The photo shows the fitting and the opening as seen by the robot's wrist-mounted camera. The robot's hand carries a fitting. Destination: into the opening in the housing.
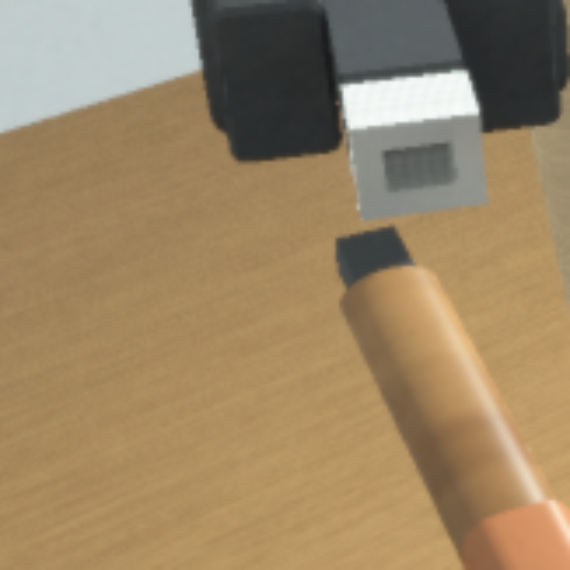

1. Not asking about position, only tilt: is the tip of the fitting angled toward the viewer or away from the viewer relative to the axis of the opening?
toward

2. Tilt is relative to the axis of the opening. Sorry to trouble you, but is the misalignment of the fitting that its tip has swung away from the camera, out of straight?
No

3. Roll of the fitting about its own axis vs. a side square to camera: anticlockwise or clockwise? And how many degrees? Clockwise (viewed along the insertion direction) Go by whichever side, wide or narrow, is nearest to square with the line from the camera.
clockwise, 18°

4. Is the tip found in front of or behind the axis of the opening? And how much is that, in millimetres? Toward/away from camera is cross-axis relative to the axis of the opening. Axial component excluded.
behind, 4 mm

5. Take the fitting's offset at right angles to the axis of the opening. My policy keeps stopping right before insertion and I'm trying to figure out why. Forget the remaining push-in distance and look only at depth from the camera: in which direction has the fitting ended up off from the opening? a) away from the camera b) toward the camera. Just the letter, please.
a

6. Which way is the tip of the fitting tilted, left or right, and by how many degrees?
Left, 10 degrees

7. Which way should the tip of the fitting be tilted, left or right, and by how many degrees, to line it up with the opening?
Right, 10 degrees

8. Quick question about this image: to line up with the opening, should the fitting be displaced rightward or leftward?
It should be displaced rightward.

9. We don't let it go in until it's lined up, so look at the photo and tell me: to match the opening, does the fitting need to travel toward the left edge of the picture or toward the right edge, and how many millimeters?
Toward the right edge, 4 mm
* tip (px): [364, 246]
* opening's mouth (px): [420, 167]
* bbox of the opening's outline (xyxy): [382, 141, 457, 192]
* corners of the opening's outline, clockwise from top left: [382, 150], [453, 141], [457, 183], [387, 192]
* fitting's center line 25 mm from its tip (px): [508, 527]
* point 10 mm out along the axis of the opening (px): [441, 251]
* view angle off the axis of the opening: 30°
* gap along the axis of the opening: 1 mm
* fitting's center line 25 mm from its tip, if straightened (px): [413, 496]
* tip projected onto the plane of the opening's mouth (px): [363, 239]
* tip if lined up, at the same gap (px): [421, 173]
